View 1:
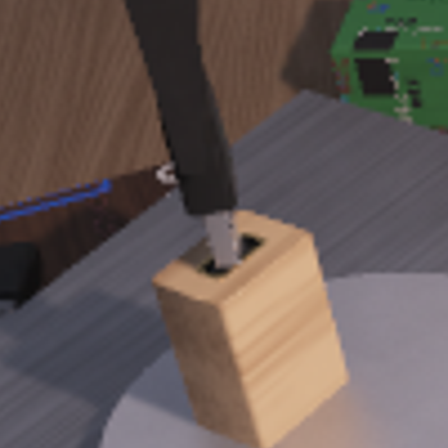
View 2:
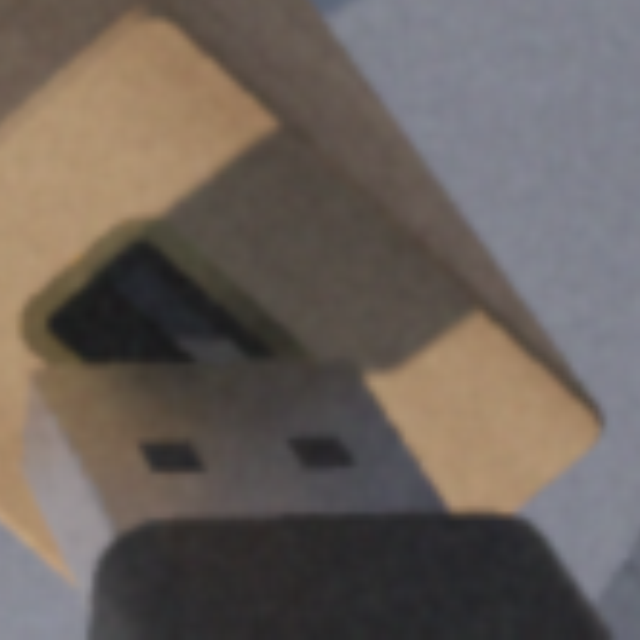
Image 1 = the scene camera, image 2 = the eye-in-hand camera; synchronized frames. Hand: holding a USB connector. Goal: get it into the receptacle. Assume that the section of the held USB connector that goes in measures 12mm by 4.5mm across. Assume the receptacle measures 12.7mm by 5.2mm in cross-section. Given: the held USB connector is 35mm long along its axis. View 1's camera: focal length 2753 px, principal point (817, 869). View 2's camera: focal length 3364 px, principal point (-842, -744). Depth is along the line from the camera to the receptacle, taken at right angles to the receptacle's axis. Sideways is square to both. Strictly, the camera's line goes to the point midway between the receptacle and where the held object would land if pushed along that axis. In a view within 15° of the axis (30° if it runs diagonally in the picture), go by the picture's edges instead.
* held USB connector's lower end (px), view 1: (227, 250)
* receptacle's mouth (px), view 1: (231, 255)
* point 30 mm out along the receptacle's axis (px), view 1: (191, 116)
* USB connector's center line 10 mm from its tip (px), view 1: (214, 203)
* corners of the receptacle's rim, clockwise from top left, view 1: (198, 270), (243, 234), (263, 241), (219, 277)
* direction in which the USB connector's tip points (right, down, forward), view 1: [0.09, 0.70, 0.71]
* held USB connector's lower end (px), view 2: (185, 412)
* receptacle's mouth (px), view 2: (203, 380)
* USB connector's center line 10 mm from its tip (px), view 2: (285, 590)
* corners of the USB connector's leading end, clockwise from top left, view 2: (27, 362), (353, 354), (341, 461), (18, 470)
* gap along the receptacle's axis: 2 mm
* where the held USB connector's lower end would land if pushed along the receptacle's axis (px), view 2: (167, 376)
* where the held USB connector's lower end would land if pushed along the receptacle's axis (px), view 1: (230, 260)
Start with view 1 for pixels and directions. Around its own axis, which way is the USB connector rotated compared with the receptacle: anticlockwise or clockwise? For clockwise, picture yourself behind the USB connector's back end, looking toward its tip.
anticlockwise
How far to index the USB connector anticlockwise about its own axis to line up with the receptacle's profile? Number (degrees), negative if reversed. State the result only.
-44
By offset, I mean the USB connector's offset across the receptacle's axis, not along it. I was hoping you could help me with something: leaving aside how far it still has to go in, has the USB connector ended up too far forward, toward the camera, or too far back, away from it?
forward
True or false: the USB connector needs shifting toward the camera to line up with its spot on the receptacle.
False
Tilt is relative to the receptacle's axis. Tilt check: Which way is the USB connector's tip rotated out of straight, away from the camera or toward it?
The tip is rotated 2° toward the camera.
